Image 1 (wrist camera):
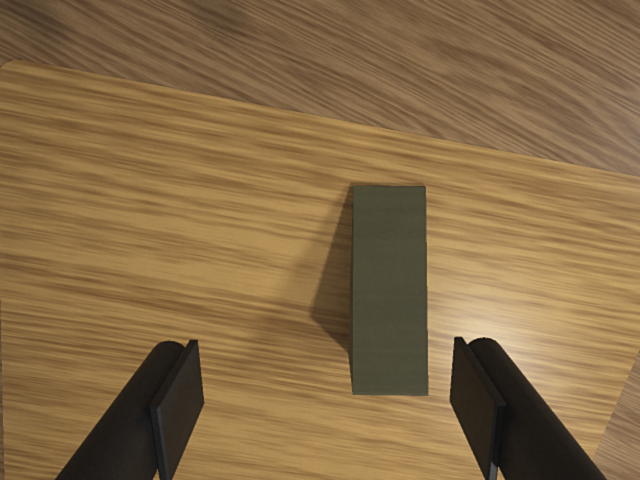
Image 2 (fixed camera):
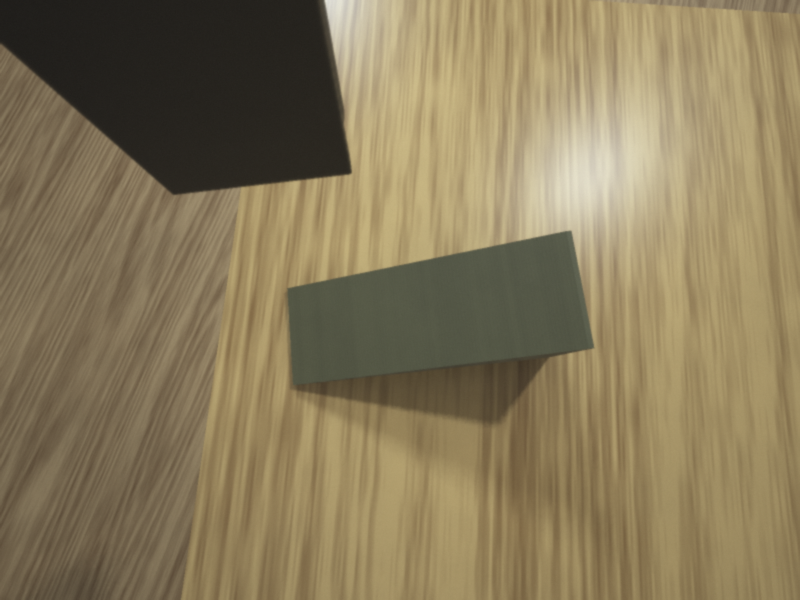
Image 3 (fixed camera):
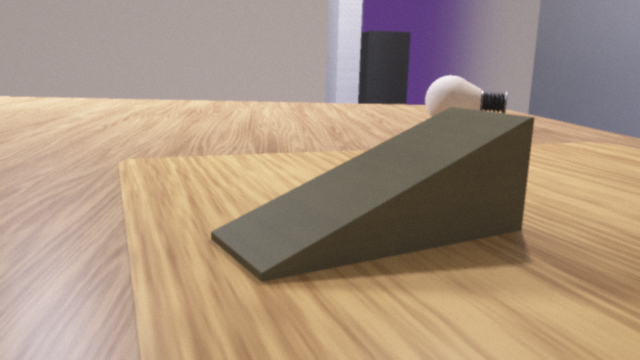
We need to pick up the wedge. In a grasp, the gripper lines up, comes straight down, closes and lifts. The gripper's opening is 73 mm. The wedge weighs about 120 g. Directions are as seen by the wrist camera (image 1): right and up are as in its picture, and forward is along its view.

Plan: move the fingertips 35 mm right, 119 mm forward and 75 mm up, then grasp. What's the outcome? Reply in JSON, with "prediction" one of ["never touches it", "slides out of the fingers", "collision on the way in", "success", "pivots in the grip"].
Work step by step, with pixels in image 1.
Open fingertips: [320, 176] and [448, 174]
Their height above the table: 18 mm
Way in: clear.
Between the pads: nothing. They close 14 mm short of it.
Answer: {"prediction": "never touches it"}
